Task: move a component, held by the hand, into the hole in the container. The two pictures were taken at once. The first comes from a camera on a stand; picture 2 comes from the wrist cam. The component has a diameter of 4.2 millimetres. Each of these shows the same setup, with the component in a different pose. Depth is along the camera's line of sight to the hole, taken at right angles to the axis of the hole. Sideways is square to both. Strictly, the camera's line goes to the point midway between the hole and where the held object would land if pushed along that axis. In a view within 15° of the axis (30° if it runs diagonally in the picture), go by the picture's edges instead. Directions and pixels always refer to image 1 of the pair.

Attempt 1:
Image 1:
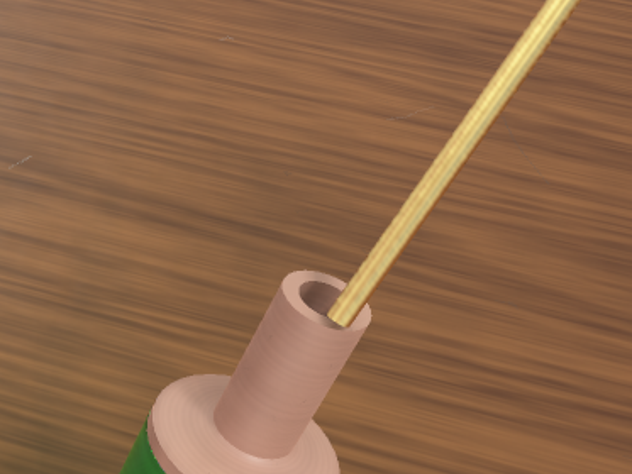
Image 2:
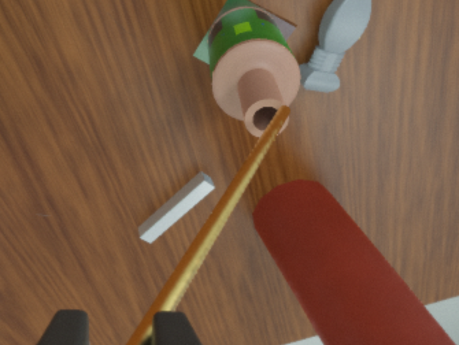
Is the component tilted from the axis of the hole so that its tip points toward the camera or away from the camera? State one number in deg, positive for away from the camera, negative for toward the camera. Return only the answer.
-21

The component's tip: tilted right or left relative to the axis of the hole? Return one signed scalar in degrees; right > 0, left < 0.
-5

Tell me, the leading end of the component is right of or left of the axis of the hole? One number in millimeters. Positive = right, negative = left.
3.2

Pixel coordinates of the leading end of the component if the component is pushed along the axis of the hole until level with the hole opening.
(334, 325)

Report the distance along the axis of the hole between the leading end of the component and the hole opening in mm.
1.1 mm

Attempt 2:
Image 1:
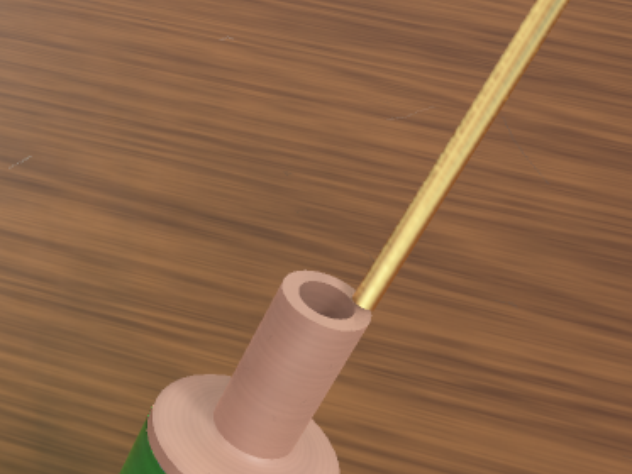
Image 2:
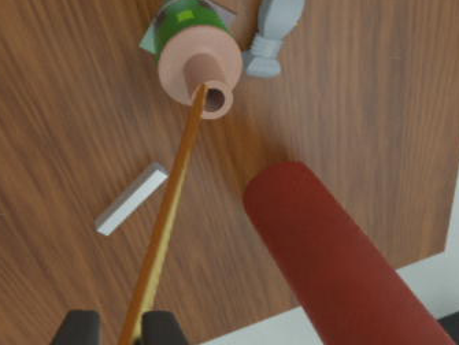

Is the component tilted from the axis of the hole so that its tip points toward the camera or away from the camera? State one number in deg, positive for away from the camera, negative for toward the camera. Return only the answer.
-13

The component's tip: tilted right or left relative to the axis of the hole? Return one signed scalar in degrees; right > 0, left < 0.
-1

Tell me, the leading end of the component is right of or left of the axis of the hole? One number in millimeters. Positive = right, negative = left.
5.4

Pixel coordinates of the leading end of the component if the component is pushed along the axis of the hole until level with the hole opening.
(361, 306)

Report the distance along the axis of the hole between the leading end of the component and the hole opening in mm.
0.6 mm
